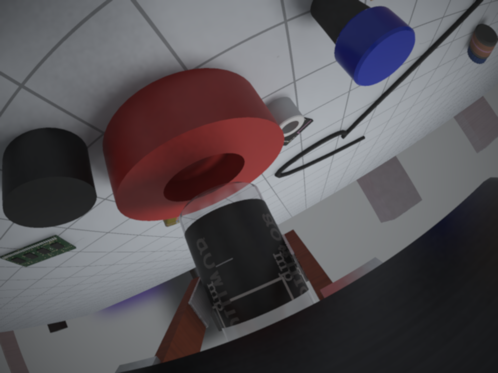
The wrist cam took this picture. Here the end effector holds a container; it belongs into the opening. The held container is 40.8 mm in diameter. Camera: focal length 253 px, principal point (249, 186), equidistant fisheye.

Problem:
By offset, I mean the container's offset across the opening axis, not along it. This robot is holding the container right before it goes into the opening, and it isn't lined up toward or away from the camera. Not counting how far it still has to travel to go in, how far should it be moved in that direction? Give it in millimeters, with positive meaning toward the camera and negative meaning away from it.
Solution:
+5 mm
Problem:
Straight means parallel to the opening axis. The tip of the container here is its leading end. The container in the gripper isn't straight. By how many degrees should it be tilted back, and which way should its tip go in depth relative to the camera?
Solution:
5.8°, tip toward the camera
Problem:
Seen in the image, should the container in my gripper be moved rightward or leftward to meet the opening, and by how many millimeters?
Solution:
Leftward, 1 mm
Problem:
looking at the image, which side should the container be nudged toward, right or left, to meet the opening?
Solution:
left
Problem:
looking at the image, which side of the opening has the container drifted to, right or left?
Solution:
right
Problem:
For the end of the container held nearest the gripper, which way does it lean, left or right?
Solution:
left
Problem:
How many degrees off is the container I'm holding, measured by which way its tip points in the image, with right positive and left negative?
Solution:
2.4°
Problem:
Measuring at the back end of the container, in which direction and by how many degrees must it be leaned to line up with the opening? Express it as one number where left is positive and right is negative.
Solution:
-2.4°
